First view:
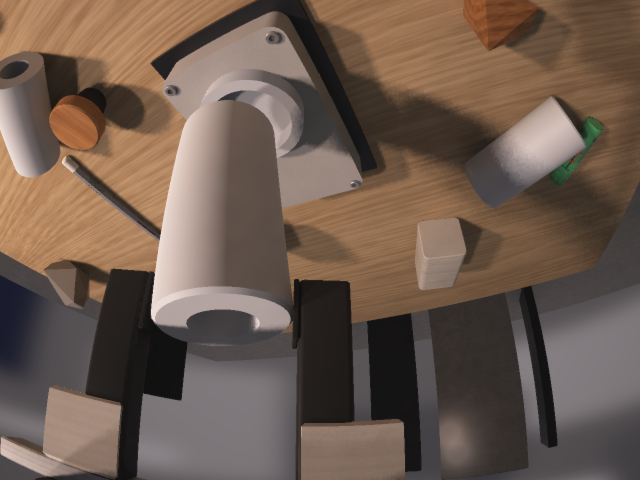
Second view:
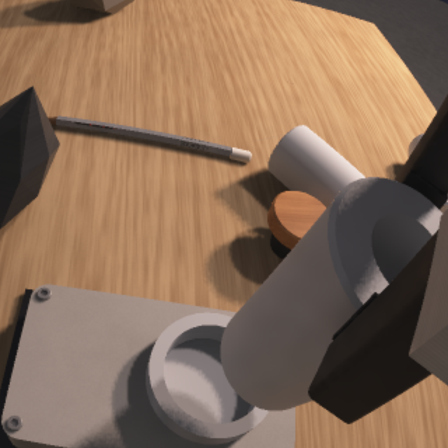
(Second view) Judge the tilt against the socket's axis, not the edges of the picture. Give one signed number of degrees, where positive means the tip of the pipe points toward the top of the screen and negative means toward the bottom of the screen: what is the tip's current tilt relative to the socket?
9.5

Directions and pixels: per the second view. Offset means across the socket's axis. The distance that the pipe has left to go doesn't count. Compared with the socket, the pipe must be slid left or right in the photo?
Left

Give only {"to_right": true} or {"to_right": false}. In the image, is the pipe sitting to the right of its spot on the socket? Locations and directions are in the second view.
{"to_right": true}

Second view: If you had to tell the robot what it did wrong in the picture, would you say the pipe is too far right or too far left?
I'd say it's too far right.

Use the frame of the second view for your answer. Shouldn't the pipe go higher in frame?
Yes

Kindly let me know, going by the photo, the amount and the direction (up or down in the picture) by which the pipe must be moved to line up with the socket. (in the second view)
Up, 4.3 mm
